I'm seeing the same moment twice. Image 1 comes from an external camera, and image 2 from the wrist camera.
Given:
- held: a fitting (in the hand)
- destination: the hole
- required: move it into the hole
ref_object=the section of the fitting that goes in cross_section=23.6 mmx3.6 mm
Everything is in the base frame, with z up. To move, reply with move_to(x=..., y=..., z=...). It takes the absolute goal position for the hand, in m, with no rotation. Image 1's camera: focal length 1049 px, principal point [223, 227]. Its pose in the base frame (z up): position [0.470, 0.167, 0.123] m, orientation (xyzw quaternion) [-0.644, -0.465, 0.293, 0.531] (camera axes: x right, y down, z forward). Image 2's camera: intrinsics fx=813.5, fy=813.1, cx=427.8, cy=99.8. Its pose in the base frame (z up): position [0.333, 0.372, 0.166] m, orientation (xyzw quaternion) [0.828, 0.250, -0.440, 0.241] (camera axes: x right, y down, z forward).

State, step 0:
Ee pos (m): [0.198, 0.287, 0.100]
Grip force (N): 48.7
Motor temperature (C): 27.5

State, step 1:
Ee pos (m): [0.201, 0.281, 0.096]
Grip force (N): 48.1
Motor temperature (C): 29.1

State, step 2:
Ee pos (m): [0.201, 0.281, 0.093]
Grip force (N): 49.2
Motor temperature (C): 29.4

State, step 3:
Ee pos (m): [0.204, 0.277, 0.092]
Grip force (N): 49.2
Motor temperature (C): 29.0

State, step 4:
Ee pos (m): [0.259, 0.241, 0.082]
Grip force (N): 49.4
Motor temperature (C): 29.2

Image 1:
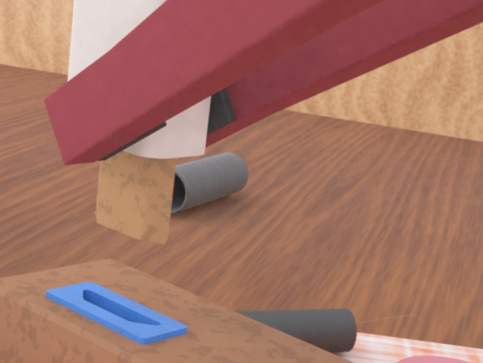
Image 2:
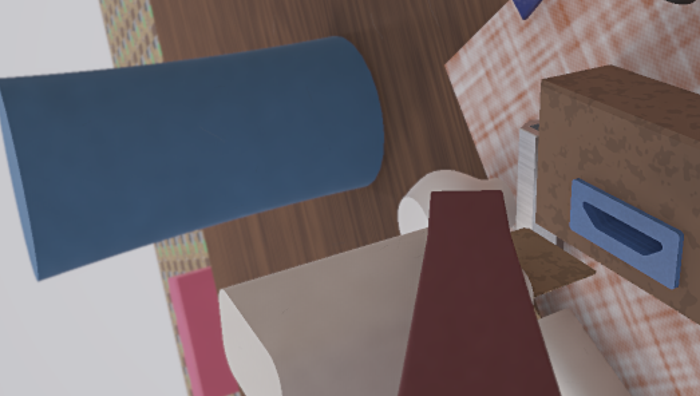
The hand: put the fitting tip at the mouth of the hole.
move_to(x=0.258, y=0.241, z=0.064)

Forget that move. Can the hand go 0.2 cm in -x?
move_to(x=0.257, y=0.241, z=0.082)

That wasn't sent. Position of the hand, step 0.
[0.198, 0.287, 0.100]

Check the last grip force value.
49.4 N
